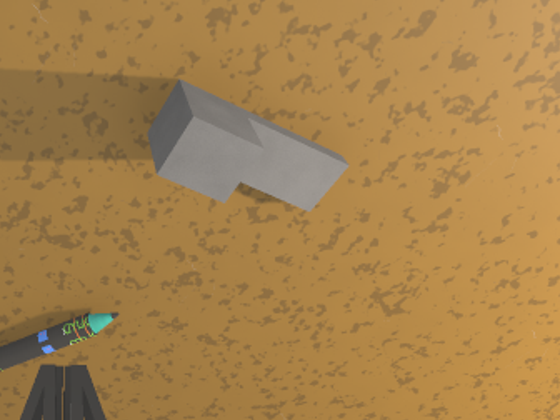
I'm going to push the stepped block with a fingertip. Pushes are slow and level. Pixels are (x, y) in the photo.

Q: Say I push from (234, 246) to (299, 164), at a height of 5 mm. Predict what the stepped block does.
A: It slides, and turns counterclockwise by about 20° (seen from above).
